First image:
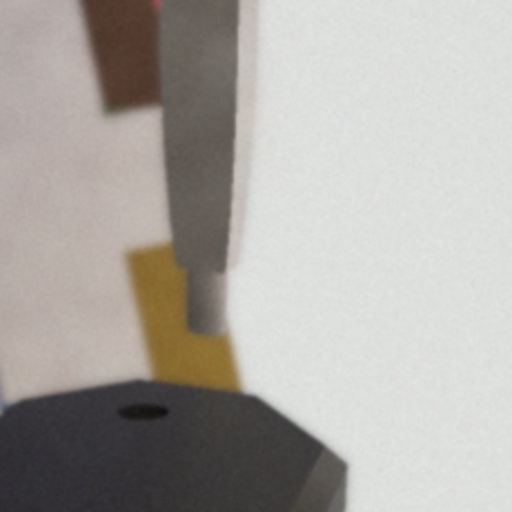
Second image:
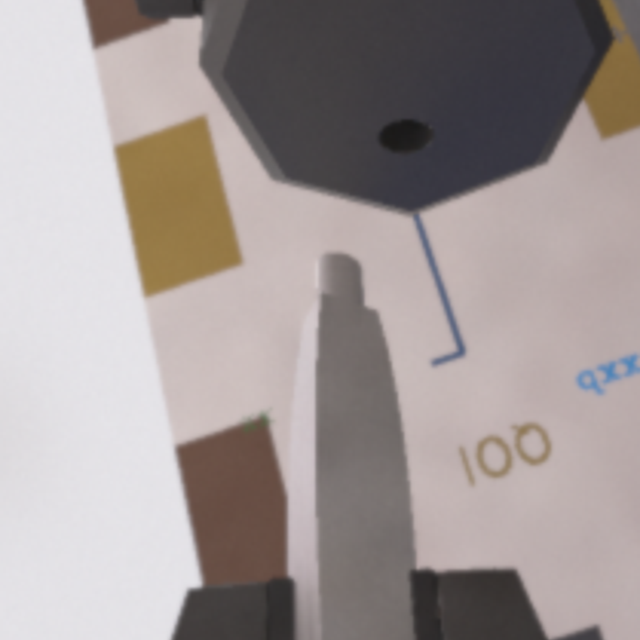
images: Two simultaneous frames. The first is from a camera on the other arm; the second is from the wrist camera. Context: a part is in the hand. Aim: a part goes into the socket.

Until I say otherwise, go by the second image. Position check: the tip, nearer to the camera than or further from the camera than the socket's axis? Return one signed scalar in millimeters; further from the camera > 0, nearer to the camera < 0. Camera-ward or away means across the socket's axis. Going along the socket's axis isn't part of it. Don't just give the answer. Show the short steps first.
The second image: tip at (339, 265), socket at (406, 136)
The first image: tip at (207, 330), socket at (142, 411)
Let g be the gap along the axis, d the offset away from the second image's camera, and s the offset to the right in the second image
s ≈ -6.5 mm
In the second image it looks 10.0 mm out along the axis: 0.56 g + 0.82 d + 0.04 s = 10.0
In the first image it looks 7.4 mm out along the axis: 0.92 g + 0.4 d - 0.01 s = 7.4
Solving: g = 3.6 mm, d = 10.1 mm
Final answer: 10.1
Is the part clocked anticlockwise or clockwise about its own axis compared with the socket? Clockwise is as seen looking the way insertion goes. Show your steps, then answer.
Across its tip, its midline runs from (317, 258) to (360, 273)
Matched to the socket, that would run from (315, 267) to (363, 264)
So it's rolled about 28° clockwise
Final answer: Clockwise
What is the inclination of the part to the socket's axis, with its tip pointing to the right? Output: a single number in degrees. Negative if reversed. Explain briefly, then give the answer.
Tip at (339, 265)
30 mm back along its center line: (351, 553)
If it were straight, that would be at (354, 552)
The difference has a component of 2.8 px to the left
At about 15.0 px/mm, that's 2.8 / 15.0 = 0.2 mm
Its rear end leans asin(0.2 / 30) = 0° that way
Final answer: 0
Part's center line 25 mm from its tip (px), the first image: (209, 54)
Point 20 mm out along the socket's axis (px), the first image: (137, 178)
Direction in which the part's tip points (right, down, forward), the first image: [0.01, 0.95, 0.33]
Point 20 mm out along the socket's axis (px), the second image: (427, 296)
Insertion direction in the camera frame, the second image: [-0.04, -0.61, 0.79]
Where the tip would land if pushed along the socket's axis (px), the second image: (337, 238)
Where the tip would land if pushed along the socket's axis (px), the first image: (207, 367)
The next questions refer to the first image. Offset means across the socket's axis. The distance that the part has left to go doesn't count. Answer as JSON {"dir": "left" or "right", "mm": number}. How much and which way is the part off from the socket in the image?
{"dir": "right", "mm": 5.9}
